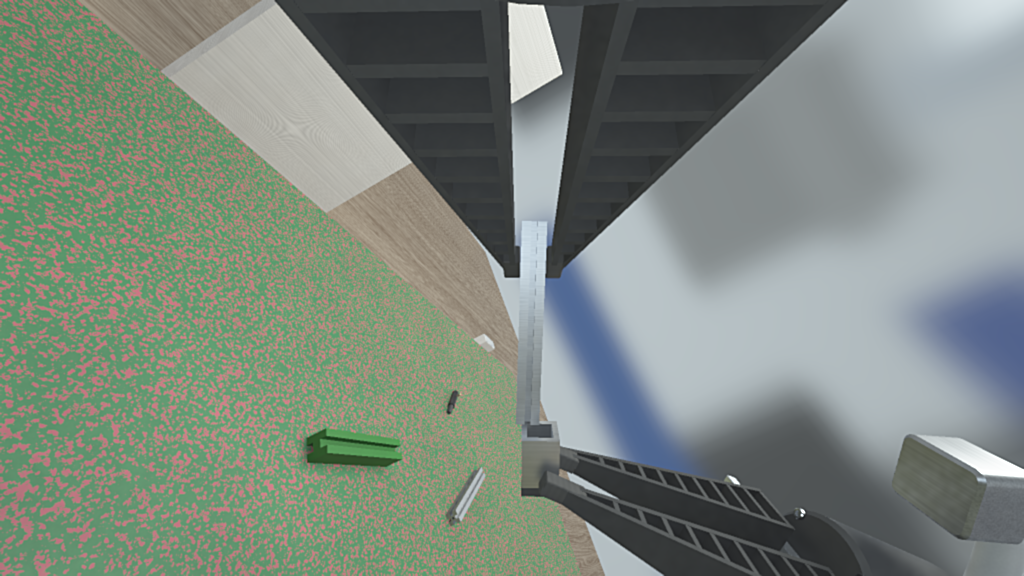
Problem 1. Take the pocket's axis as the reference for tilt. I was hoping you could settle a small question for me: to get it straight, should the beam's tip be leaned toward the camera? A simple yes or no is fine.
No

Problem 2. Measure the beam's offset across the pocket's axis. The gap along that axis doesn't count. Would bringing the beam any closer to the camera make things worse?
No

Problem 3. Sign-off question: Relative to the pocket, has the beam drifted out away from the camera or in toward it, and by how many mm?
Out away from the camera, 7.8 mm

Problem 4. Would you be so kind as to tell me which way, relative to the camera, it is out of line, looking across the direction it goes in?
Away from the camera

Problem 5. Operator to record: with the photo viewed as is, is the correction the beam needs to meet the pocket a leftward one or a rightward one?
Rightward

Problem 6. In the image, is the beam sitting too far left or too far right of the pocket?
Left

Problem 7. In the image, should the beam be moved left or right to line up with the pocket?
Right
